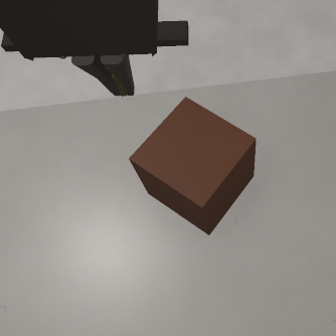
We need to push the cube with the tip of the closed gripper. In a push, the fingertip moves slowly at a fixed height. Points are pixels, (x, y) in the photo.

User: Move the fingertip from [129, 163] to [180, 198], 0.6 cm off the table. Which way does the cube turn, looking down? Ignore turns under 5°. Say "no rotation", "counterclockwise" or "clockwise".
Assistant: counterclockwise
